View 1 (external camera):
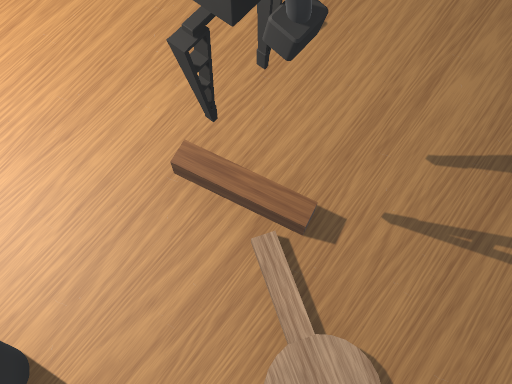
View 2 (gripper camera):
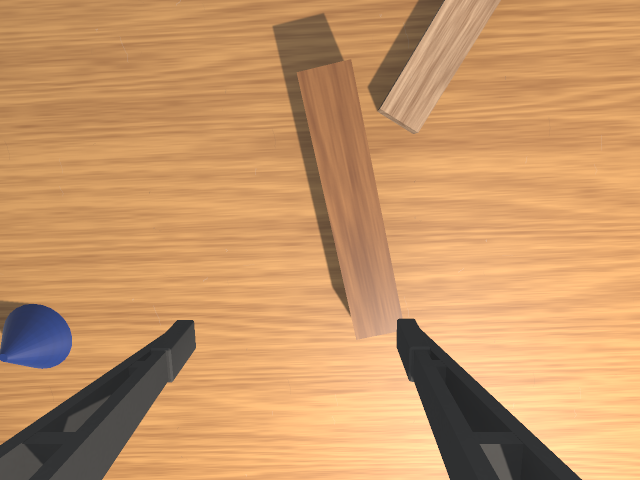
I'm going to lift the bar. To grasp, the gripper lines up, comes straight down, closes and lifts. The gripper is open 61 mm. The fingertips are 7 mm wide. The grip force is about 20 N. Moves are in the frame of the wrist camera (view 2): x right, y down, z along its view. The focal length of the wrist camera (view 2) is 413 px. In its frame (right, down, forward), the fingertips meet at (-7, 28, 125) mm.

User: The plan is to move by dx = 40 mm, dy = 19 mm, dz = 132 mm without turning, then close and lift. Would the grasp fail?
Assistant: No

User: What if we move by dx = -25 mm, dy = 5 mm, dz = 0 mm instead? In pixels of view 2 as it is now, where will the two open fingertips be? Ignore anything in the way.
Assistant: (112, 350) and (312, 350)

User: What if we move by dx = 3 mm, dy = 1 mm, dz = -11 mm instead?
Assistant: (193, 344) and (413, 343)

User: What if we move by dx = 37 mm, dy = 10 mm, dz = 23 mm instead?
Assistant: (318, 346) and (488, 345)

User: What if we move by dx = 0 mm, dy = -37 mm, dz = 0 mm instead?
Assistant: (195, 212) and (396, 209)

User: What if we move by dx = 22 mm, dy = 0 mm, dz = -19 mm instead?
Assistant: (260, 350) and (497, 349)

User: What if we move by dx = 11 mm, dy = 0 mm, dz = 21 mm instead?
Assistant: (245, 320) and (417, 319)

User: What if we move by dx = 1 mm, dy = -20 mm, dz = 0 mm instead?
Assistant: (198, 270) and (399, 268)

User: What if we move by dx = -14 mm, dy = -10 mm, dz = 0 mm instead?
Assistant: (149, 300) and (350, 299)
